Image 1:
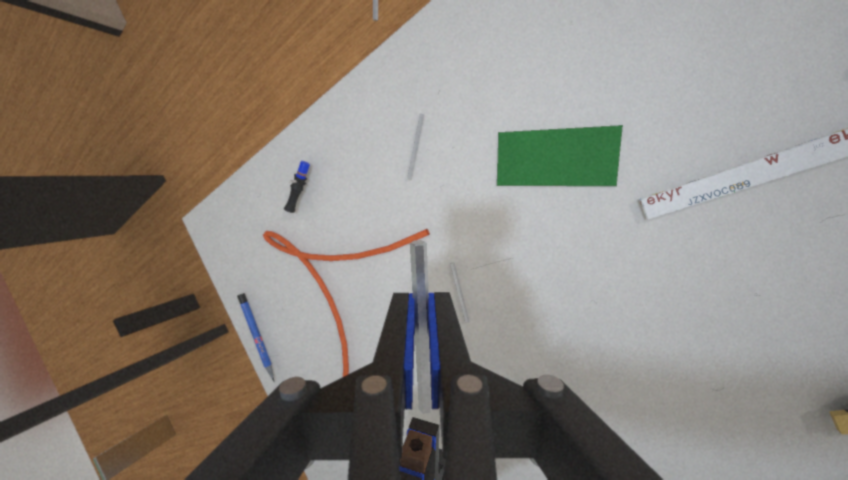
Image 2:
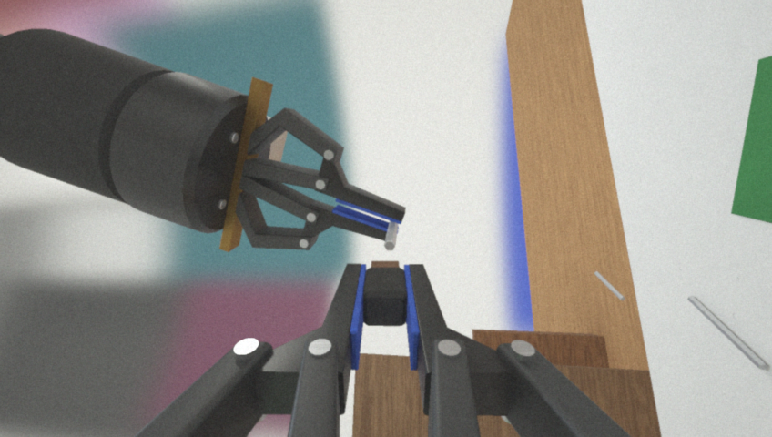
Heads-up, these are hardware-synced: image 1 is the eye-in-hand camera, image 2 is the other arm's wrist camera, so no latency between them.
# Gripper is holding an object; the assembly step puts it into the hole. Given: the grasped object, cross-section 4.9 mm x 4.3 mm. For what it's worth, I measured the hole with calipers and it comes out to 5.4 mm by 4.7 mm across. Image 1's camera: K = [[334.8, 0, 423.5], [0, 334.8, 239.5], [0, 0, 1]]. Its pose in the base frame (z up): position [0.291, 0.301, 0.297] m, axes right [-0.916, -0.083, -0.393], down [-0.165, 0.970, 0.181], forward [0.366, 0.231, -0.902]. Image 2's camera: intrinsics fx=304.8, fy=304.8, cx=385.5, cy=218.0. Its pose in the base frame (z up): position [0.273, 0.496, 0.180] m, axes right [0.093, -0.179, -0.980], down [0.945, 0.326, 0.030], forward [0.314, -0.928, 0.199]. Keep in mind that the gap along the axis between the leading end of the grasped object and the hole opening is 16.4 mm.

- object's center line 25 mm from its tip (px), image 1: x=423, y=346
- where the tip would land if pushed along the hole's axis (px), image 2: x=390, y=264
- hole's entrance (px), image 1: x=416, y=444
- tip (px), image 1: x=425, y=409
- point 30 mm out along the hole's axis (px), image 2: x=385, y=239
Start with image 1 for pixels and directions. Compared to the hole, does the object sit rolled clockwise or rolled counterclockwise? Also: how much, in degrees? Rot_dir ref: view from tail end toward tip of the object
4° clockwise
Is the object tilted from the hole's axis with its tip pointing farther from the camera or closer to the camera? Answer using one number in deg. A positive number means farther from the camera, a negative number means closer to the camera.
-5
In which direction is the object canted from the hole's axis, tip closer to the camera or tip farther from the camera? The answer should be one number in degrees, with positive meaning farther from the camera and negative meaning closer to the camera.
-5
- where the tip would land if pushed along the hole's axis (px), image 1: x=425, y=442
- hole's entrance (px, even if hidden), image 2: x=385, y=271
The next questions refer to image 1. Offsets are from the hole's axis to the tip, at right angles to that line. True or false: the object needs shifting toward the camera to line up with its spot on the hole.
True
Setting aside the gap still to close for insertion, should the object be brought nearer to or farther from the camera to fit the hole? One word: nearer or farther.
nearer
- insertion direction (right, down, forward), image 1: [-0.01, 0.92, 0.39]
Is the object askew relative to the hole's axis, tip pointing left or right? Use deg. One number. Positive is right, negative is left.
3
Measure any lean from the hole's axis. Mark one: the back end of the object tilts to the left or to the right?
left
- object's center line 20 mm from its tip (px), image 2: x=392, y=232
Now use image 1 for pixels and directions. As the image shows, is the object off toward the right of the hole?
Yes
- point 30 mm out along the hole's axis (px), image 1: x=416, y=380
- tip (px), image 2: x=389, y=246
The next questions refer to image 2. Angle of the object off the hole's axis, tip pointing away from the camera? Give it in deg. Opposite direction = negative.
-4
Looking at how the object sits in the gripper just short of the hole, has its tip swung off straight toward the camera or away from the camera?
Its tip has swung 4° toward the camera.
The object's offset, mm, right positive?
1.8 mm
